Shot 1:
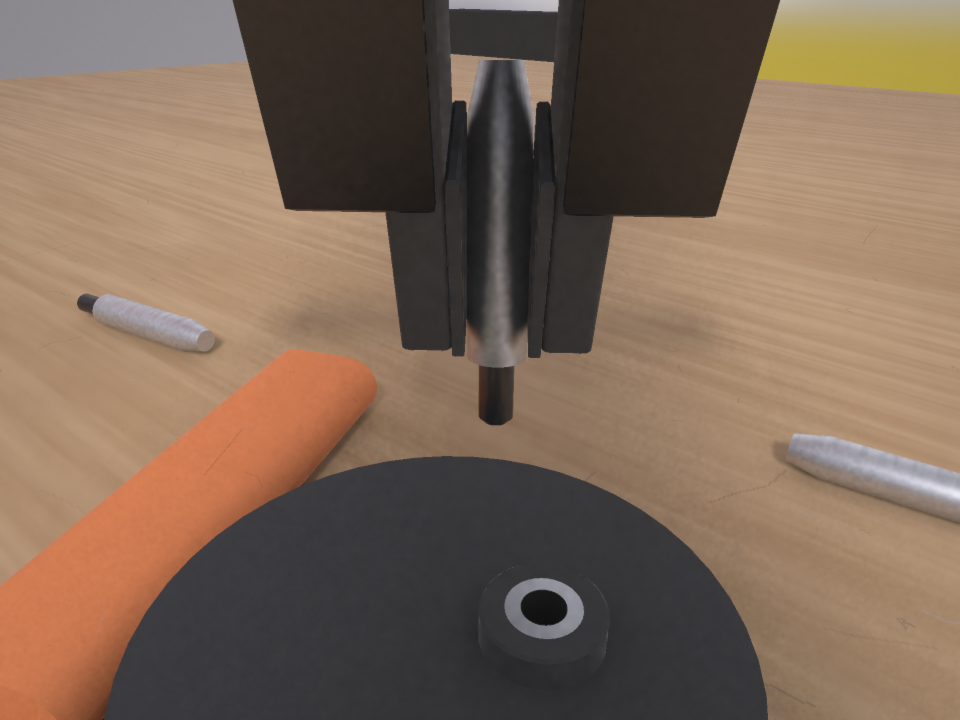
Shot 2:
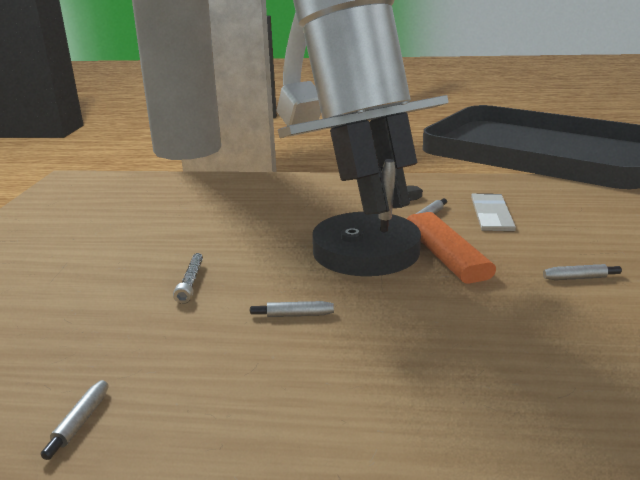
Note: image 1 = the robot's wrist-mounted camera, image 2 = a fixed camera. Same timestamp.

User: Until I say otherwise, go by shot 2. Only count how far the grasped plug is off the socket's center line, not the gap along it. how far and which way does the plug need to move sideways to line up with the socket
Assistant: 22.6 mm left

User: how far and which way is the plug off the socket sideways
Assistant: 22.6 mm right

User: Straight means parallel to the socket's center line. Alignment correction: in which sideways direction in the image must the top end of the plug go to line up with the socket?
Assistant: Left

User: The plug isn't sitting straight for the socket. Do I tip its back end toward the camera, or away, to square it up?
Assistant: Away

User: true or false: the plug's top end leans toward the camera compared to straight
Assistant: true

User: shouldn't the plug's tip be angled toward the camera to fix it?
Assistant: yes

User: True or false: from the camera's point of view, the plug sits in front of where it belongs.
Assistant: True

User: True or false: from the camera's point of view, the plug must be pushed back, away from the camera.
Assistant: True
